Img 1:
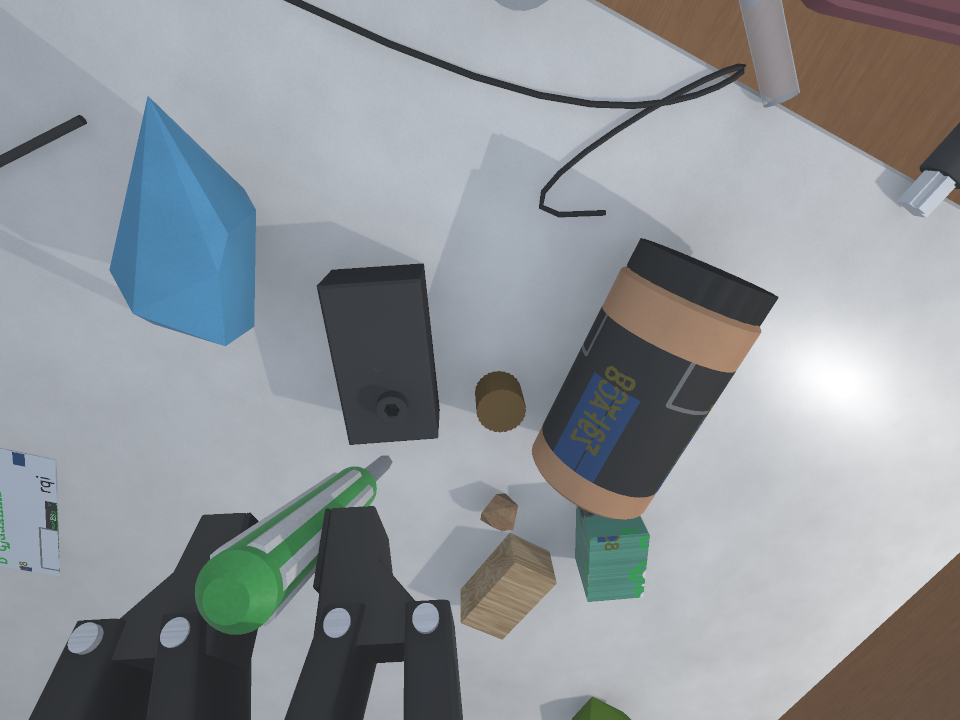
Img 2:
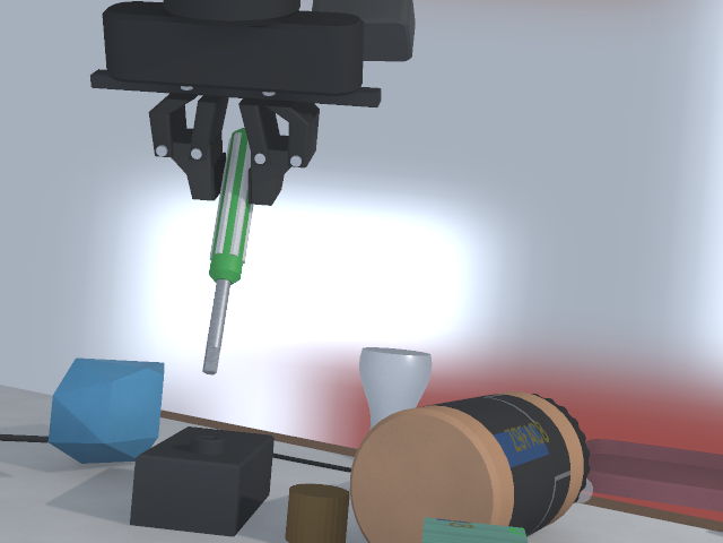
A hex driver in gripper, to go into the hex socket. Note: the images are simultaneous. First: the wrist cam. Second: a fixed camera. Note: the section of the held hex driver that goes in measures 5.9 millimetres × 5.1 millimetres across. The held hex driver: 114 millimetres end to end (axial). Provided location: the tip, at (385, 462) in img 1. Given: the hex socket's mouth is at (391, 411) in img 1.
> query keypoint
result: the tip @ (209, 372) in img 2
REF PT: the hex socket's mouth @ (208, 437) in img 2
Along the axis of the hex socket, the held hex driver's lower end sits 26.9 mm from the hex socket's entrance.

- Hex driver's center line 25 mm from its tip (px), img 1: (369, 476)
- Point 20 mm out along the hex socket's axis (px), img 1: (385, 436)
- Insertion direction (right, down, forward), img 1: [-0.05, -0.42, 0.91]
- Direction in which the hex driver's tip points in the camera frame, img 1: [0.02, 0.02, 1.00]
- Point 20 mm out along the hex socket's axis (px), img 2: (212, 388)
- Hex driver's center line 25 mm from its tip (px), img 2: (218, 315)
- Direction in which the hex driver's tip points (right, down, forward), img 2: [-0.09, 0.89, -0.44]
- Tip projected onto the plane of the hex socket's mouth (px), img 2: (203, 440)
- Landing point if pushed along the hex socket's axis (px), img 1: (393, 424)
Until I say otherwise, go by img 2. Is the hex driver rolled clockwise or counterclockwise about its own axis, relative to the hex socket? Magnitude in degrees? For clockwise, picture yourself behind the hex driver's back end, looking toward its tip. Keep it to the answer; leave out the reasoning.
2 deg clockwise
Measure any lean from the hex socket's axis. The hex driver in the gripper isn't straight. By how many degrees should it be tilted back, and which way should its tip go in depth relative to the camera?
26°, tip away from the camera
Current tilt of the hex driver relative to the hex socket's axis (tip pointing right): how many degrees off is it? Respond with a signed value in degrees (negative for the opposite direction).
-4
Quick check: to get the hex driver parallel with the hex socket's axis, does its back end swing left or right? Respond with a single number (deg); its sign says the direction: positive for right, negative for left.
-4
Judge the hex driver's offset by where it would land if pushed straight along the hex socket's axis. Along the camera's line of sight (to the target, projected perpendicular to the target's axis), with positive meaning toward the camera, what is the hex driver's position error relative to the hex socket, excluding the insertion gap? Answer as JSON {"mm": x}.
{"mm": 6.9}
